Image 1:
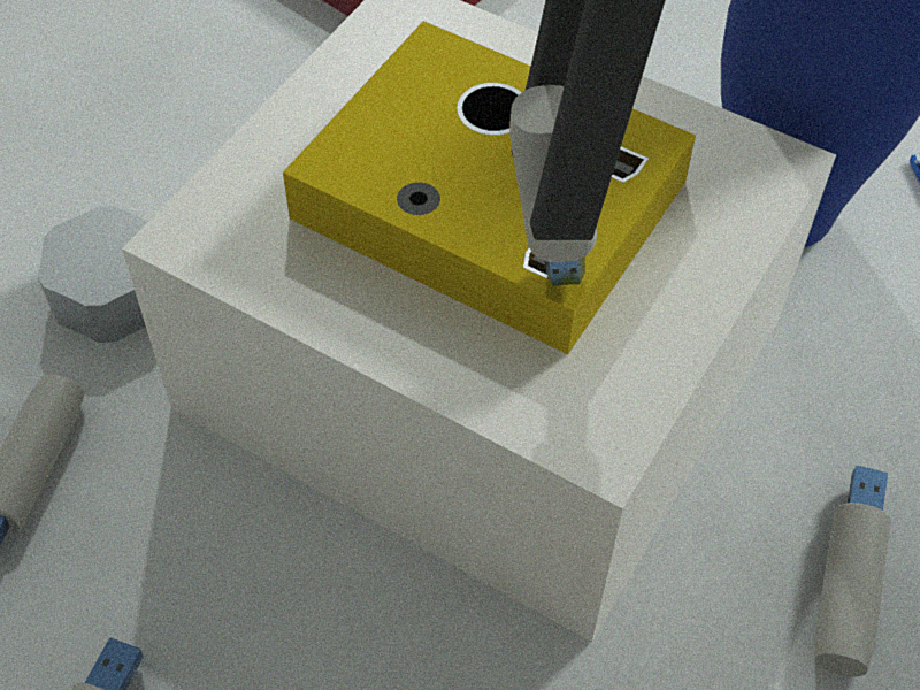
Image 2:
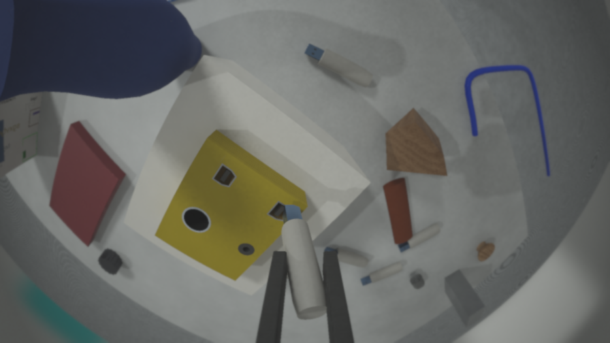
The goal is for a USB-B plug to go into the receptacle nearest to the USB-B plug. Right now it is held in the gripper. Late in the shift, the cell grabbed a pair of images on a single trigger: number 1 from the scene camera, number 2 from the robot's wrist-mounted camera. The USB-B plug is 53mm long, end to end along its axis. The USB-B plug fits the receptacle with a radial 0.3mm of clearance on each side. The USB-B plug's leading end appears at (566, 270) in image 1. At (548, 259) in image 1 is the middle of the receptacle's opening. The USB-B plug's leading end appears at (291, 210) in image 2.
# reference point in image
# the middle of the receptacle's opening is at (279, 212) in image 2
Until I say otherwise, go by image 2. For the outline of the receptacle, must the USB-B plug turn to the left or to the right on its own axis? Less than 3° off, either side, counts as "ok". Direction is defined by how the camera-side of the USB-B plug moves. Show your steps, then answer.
Across its tip, its midline runs from (283, 210) to (298, 211)
Matched to the receptacle, that would run from (285, 207) to (296, 213)
So it's rolled about 29° to the left
Answer: Right
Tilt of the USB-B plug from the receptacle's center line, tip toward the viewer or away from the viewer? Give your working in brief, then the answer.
If it were straight, the USB-B plug would be seen about 34° from end-on
It's seen about 43° from end-on
Its back end leans 43 - 34 = 9° away from the viewer, so its tip points toward the viewer
Answer: Toward
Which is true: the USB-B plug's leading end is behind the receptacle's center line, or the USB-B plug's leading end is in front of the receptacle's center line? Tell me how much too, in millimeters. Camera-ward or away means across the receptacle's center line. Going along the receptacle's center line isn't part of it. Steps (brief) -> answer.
Image 2: tip at (291, 210), receptacle at (279, 212)
Image 1: tip at (566, 270), receptacle at (548, 259)
Let g be the gap along the axis, d the offset away from image 2's camera, and s the offset to the right in image 2
s ≈ 5.5 mm
In image 2 it looks -0.7 mm out along the axis: 0.56 g + 0.83 d - 0.03 s = -0.7
In image 1 it looks -1.9 mm out along the axis: 0.63 g - 0.19 d - 0.75 s = -1.9
Solving: g = 2.8 mm, d = -2.5 mm
Answer: In front, 2.5 mm
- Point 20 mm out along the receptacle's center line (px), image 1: (555, 195)
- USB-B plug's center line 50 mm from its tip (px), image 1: (547, 118)
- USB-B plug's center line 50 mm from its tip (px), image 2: (311, 306)
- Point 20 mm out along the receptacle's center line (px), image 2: (279, 238)
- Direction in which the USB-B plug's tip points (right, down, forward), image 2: [-0.18, -0.54, 0.82]
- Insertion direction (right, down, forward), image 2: [-0.09, -0.41, 0.91]
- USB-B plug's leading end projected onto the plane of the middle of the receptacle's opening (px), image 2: (290, 207)
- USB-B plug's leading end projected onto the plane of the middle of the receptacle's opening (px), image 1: (564, 278)
